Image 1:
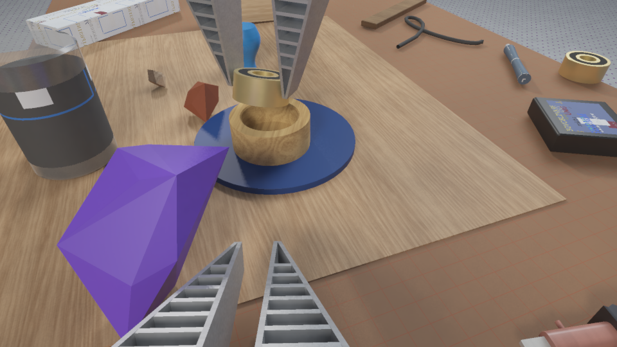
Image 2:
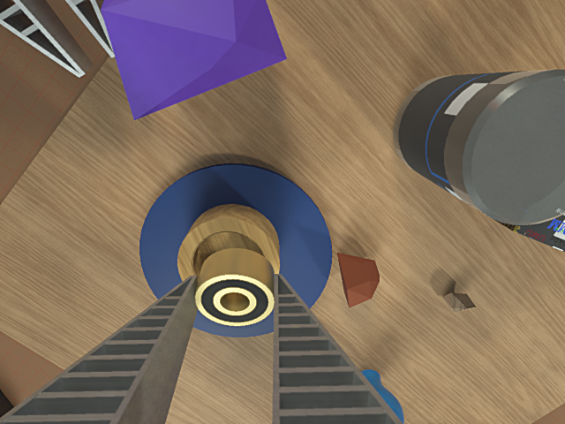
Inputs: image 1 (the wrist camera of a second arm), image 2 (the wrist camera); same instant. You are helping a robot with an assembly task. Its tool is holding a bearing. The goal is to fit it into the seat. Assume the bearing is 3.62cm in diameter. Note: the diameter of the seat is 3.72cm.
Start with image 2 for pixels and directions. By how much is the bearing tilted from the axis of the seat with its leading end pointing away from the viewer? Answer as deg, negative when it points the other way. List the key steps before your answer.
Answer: Leading end at [238, 275]
10 mm back along its center line: [236, 291]
If it were straight, that would be at [235, 286]
The difference has a component of 5.2 px away from the viewer
At about 1.85 px/mm, that's 5.2 / 1.85 = 2.8 mm
Its rear end leans asin(2.8 / 10) = 16° that way, so its leading end points toward the viewer
Answer: -16
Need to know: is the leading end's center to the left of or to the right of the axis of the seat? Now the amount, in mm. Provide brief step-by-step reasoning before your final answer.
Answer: Leading end at [238, 275], seat at [228, 265]
Gap along the axis ≈ 9.8 mm
Pushed straight in, it lands at [240, 265]
Its miss has a component of 10.9 px to the right
Scale that way ≈ 1.94 px/mm
Offset = 10.9 / 1.94 = 5.6 mm
Answer: 5.6 mm right
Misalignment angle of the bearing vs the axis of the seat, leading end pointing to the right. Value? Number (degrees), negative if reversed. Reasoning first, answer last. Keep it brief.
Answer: Leading end at [238, 275]
10 mm back along its center line: [236, 291]
If it were straight, that would be at [235, 286]
The difference has a component of 1.4 px to the right
At about 2.14 px/mm, that's 1.4 / 2.14 = 0.7 mm
Its rear end leans asin(0.7 / 10) = 4° that way, so its leading end points to the left
Answer: -4
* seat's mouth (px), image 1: [269, 114]
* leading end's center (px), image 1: [261, 99]
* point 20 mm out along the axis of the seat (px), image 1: [267, 86]
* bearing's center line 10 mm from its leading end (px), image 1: [262, 83]
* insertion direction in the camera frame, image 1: [0.00, 0.77, 0.64]
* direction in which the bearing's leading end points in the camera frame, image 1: [-0.13, 0.90, 0.41]
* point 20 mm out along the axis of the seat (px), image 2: [223, 286]
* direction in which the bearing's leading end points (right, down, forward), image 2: [-0.01, -0.60, 0.80]
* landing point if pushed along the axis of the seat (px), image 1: [262, 112]
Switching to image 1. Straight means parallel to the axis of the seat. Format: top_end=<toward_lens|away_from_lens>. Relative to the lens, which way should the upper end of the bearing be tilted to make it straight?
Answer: top_end=toward_lens
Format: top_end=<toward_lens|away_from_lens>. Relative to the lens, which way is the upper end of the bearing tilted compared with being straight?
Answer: top_end=away_from_lens
